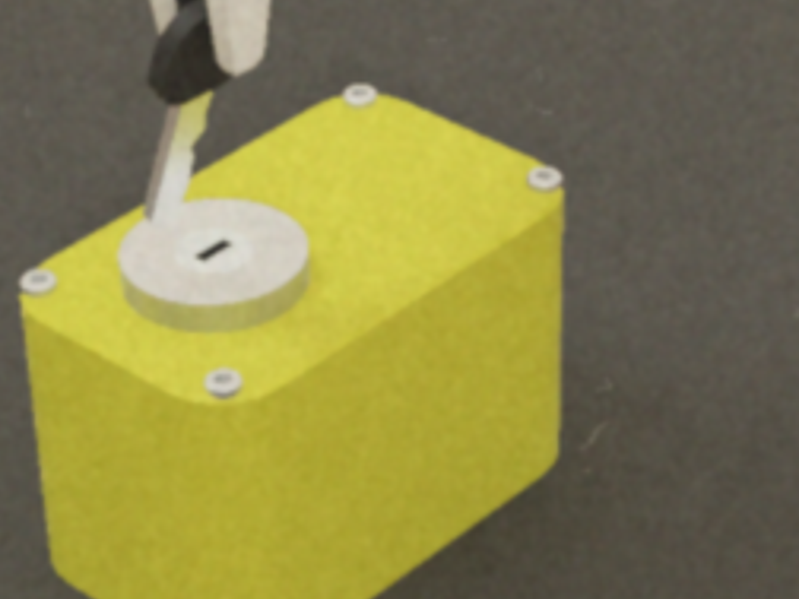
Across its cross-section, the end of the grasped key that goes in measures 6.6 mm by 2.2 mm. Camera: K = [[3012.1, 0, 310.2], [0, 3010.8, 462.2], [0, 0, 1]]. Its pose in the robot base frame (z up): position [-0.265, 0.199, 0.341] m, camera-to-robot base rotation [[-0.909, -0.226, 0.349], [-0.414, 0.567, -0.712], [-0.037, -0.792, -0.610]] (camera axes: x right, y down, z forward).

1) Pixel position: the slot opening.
(213, 250)
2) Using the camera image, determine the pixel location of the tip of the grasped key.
(159, 223)
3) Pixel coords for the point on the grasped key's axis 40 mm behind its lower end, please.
(208, 38)
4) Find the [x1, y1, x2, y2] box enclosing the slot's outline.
[192, 238, 234, 262]
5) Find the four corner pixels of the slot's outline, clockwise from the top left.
(192, 256), (223, 238), (234, 244), (203, 262)
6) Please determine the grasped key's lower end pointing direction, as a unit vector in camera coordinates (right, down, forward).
[-0.21, 0.60, 0.77]
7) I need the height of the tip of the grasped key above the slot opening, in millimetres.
10.8 mm
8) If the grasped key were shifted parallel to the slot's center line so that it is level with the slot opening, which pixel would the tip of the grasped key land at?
(164, 281)
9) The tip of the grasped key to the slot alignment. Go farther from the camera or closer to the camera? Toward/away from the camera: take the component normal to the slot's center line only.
farther
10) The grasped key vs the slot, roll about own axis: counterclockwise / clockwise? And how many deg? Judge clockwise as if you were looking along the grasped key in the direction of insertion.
Can't tell exactly from this view: somewhere between 8° clockwise and 25° counterclockwise. A closer look or another angle would help.
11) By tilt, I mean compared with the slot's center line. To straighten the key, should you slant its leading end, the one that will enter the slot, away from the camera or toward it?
toward
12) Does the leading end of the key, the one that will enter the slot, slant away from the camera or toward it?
away
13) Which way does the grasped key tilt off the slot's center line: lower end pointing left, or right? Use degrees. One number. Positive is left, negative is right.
13
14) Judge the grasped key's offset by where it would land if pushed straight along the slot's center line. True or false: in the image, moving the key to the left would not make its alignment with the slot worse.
False
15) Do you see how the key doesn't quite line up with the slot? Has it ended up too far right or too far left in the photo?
It's ended up too far left.
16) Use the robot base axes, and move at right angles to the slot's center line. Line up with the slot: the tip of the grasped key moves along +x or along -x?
-x
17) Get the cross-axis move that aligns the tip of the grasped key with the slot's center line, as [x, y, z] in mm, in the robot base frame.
[-3.4, -10.7, 0.0]
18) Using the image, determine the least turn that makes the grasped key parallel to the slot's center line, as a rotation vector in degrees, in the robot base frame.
[7, 19, 0]
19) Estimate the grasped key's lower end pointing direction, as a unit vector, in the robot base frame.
[0.33, -0.12, -0.94]
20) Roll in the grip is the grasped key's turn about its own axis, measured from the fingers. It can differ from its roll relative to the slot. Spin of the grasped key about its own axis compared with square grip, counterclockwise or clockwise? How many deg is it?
Unclear from this view: probably between 27° clockwise and 5° counterclockwise. A closer look or another angle would help.
